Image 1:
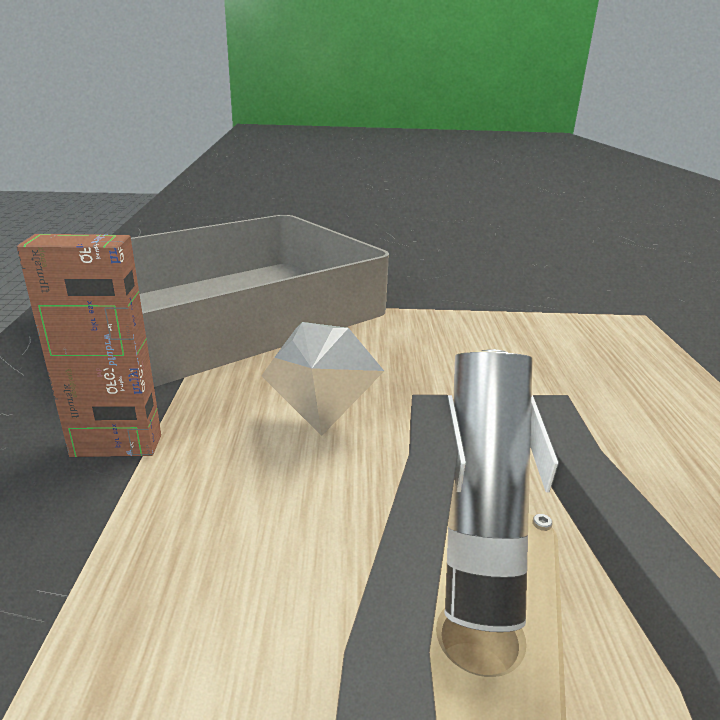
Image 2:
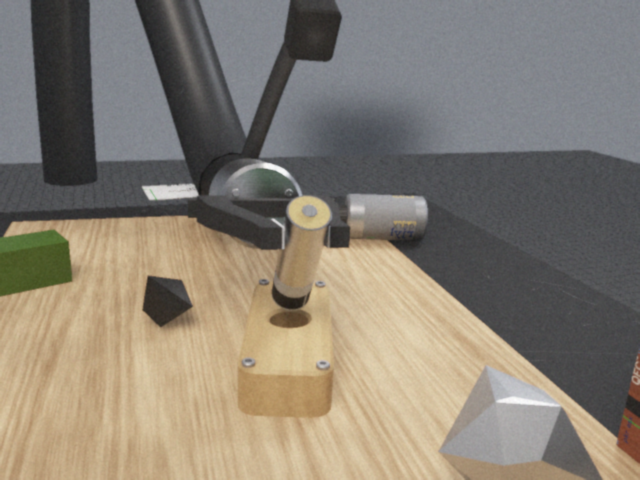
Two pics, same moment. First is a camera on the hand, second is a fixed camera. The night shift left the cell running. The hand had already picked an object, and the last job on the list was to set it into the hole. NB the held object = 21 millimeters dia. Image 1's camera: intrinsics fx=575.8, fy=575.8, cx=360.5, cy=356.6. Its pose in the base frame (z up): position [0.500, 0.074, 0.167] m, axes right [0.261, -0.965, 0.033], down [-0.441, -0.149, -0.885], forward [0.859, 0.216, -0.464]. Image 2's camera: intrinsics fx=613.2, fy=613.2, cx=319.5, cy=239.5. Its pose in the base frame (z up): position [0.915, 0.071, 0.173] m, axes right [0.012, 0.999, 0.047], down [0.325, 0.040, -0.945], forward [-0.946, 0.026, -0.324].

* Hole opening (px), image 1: [480, 634]
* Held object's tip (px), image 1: [484, 618]
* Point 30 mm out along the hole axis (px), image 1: [495, 557]
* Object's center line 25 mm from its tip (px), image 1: [487, 521]
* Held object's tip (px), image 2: [290, 294]
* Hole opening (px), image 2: [289, 317]
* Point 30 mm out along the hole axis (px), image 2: [290, 266]
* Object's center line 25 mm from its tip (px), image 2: [296, 268]
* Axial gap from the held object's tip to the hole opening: 12 mm
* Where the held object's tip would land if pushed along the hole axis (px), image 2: [289, 314]
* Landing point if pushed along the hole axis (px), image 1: [478, 647]
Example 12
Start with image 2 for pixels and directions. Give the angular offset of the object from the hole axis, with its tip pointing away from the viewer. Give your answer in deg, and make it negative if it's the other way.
33
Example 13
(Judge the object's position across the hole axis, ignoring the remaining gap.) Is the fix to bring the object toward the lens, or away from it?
Toward the lens, 4 mm.
